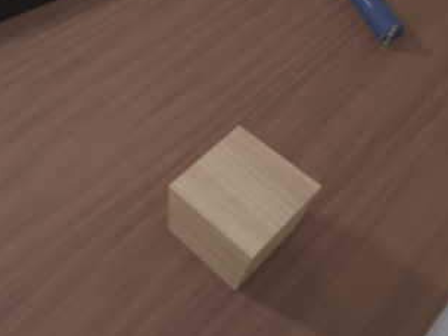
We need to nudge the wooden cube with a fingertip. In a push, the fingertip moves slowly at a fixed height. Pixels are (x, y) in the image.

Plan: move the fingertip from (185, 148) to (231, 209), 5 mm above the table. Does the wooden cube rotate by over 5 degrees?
Yes
